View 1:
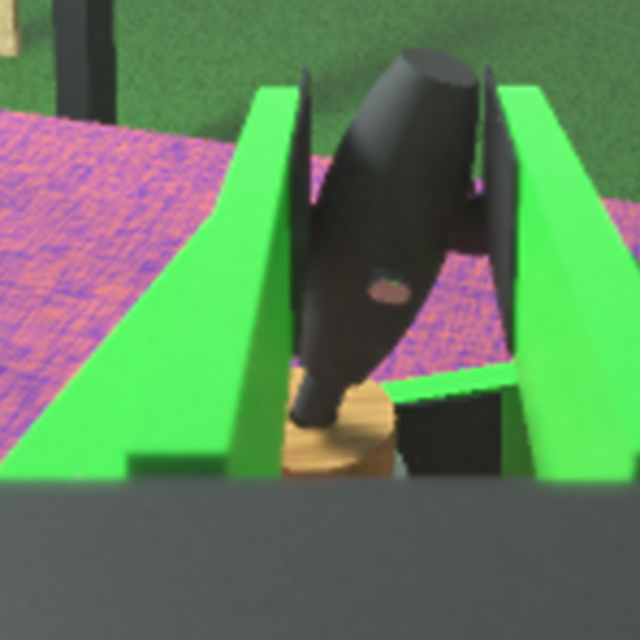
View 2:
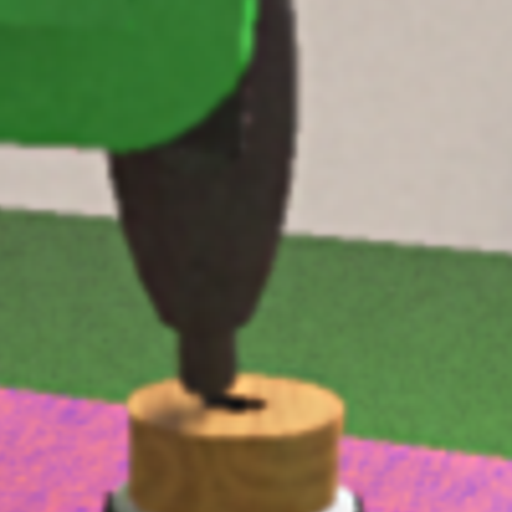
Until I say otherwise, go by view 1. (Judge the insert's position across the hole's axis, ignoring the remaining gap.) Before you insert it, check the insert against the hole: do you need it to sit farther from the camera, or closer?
Farther
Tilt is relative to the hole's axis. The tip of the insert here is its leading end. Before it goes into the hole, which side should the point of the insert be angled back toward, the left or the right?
It should be angled back toward the right.
